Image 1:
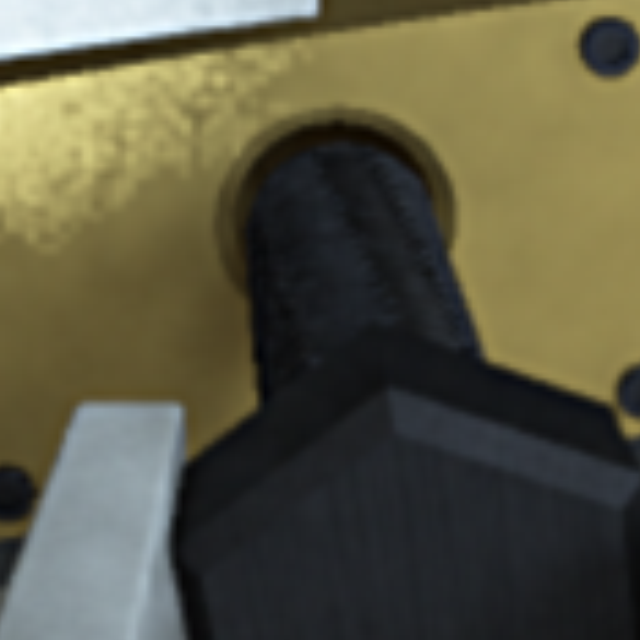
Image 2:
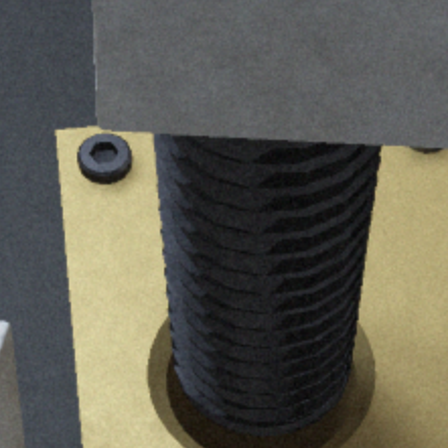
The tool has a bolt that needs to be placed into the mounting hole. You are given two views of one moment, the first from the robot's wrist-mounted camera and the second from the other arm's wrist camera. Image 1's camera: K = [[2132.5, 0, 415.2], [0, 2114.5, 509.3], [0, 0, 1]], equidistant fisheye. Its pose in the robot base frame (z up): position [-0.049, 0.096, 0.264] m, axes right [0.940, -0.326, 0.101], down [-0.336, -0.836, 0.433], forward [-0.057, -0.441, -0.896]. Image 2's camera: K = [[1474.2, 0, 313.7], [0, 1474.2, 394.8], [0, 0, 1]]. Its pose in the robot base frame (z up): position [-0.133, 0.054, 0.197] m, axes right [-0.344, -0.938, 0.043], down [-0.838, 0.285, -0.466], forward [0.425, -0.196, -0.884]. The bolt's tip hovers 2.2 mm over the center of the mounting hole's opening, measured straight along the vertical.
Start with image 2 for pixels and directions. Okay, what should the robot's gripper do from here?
It's lined up and straight, so push it straight in.
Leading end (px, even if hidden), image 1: [339, 230]
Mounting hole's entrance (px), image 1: [336, 223]
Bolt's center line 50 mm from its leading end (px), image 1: [379, 421]
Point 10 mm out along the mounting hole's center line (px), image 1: [342, 254]
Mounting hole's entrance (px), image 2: [261, 370]
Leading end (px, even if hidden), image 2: [262, 359]
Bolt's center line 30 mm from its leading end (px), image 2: [266, 200]
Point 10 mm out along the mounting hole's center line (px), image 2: [262, 324]
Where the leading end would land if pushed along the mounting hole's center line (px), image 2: [262, 369]
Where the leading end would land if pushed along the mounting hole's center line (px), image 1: [337, 224]
